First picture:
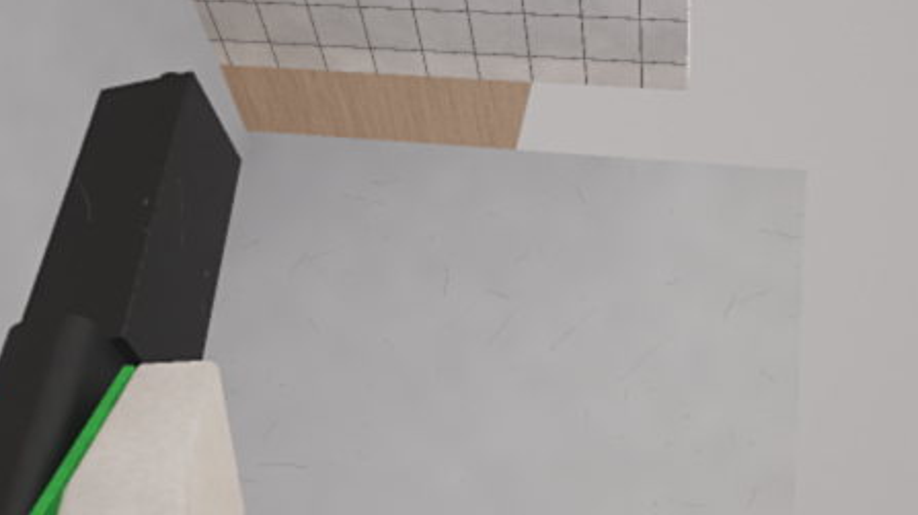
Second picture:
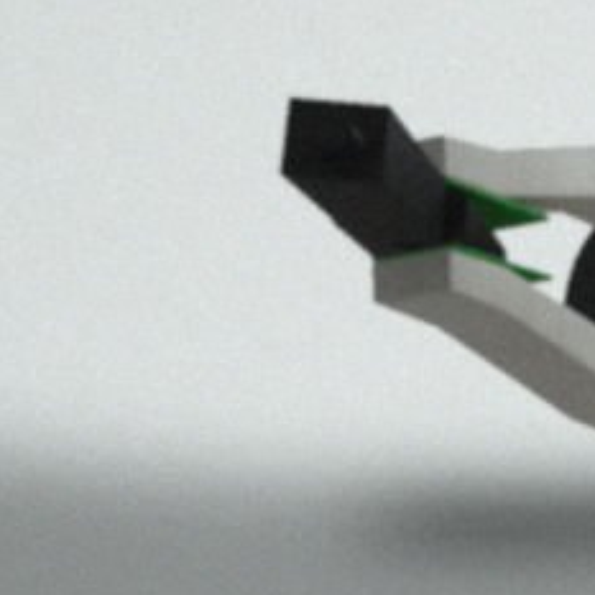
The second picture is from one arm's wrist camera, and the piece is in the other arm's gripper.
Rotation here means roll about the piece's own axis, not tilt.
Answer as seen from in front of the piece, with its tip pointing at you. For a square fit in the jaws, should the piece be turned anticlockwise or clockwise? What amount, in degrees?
9 degrees anticlockwise
